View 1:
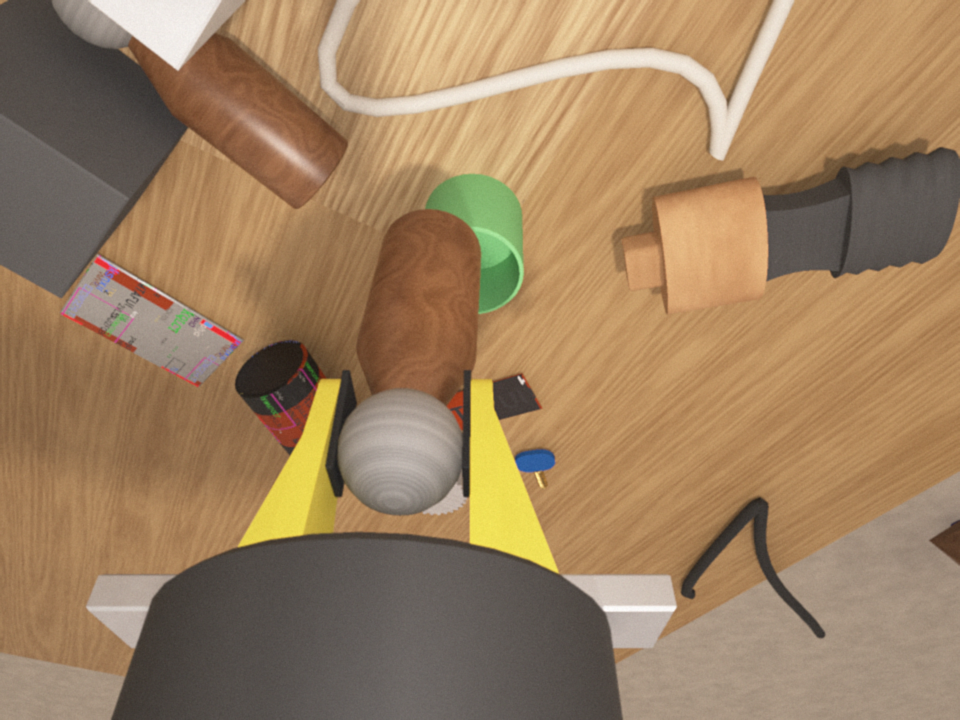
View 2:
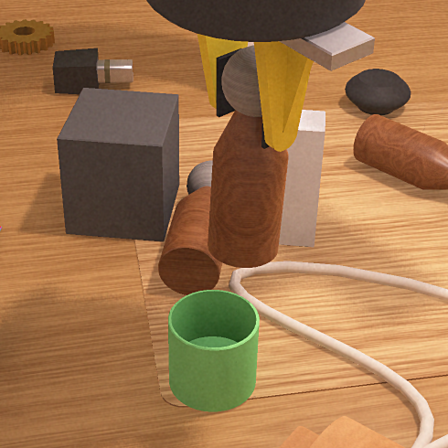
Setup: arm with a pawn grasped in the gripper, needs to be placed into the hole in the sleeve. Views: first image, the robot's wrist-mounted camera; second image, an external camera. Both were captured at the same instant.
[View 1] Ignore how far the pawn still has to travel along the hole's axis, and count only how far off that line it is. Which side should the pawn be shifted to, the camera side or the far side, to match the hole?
The far side, 20.2 mm.

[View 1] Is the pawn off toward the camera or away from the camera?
toward the camera

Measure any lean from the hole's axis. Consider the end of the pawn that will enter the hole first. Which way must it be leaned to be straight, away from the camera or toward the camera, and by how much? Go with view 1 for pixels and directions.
Toward the camera, 2°

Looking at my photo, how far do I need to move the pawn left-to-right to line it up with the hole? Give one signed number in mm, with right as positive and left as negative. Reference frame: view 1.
+11.8 mm

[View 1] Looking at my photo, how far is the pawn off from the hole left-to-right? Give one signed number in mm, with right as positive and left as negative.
-11.8 mm
